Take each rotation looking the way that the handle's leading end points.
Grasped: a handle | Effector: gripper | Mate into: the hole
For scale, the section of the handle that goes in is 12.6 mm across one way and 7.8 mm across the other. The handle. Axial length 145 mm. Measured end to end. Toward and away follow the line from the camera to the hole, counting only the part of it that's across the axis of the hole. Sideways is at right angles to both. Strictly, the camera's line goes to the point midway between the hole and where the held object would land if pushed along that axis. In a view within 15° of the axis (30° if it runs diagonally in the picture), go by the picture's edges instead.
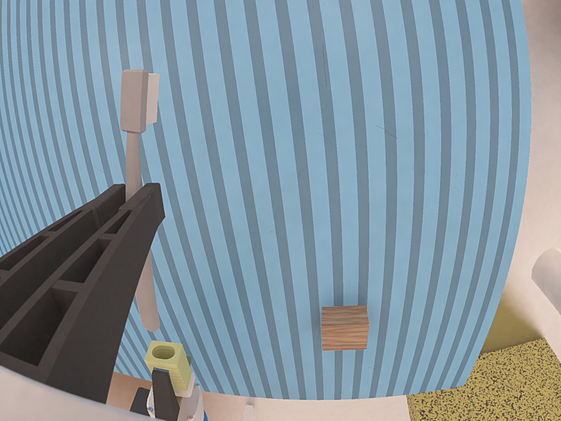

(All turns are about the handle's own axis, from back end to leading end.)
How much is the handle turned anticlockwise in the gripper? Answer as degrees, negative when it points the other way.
-14
